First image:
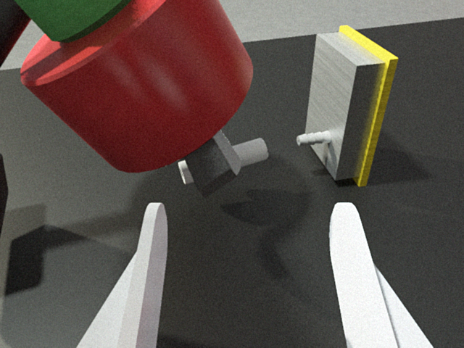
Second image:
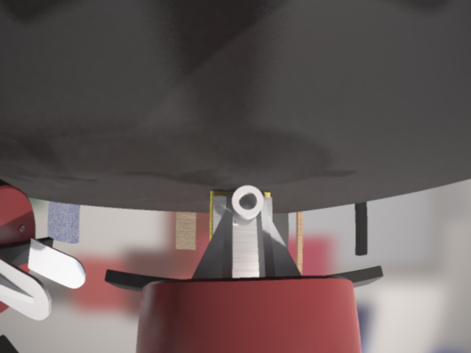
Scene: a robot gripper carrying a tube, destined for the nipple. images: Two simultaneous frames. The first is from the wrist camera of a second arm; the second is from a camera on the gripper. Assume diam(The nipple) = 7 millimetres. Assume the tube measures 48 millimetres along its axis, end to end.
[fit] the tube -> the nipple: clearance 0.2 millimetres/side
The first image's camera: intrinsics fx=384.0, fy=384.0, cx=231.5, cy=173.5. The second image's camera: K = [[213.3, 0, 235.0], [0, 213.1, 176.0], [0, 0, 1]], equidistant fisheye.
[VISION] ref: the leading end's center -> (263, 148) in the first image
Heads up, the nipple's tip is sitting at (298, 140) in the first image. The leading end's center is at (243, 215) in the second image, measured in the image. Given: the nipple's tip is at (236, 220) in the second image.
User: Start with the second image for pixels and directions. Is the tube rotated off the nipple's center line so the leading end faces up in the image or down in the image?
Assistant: down
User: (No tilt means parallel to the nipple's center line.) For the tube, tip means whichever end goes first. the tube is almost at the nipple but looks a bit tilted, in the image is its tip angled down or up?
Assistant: its tip is angled down.
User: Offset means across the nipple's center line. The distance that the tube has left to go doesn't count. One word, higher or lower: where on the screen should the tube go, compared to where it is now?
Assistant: lower
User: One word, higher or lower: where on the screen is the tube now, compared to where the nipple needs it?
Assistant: higher
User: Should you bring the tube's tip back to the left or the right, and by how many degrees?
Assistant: The left, 6.7°
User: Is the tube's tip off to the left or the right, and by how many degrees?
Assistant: The right, 6.7°
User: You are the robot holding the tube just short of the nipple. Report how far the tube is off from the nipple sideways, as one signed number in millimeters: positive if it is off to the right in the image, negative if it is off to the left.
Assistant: +2.1 mm
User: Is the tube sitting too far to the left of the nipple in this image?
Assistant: No
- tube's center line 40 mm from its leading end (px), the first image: (196, 169)
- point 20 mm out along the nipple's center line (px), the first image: (264, 145)
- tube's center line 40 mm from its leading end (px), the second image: (246, 204)
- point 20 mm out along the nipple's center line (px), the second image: (240, 221)
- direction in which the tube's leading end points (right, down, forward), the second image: [0.00, 0.30, 0.95]
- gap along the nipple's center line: 19.9 mm
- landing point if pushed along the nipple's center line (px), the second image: (239, 216)
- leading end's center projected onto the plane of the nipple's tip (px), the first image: (296, 143)
